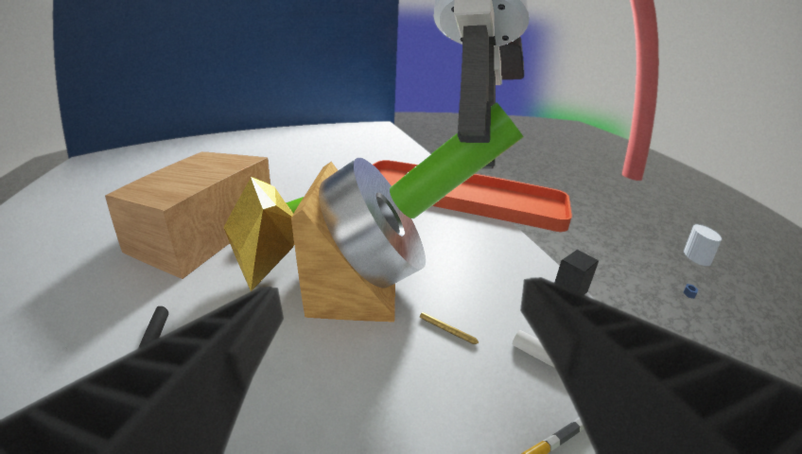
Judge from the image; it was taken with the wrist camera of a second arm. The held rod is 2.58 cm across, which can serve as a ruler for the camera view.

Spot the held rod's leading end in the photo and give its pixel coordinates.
(403, 202)
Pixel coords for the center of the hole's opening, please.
(390, 213)
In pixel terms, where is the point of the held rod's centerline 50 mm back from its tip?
(464, 154)
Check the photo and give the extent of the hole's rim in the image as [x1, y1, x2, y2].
[377, 195, 402, 233]
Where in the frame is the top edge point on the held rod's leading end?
(391, 186)
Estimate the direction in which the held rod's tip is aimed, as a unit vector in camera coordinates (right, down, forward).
[-0.73, 0.55, 0.40]
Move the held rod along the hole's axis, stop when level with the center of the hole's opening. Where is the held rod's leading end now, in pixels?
(389, 210)
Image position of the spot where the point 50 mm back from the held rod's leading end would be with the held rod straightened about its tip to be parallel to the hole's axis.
(470, 162)
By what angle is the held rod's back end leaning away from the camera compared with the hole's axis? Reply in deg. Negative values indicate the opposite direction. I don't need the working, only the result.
-9
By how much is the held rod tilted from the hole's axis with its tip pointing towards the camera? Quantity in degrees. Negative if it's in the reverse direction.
-9
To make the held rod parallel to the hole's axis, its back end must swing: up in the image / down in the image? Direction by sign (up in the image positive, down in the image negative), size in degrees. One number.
-7
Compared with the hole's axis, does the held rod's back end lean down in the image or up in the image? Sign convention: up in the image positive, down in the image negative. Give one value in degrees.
7
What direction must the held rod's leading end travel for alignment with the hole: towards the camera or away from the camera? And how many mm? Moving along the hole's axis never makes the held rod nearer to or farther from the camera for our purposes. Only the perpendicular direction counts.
Hard to tell from this view: somewhere between 6.0 mm towards and 5.0 mm away. I'd look again from closer, or from another side.
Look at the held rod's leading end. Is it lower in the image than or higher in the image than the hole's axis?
Higher
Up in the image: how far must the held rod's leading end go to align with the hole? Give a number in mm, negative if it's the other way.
-2.1
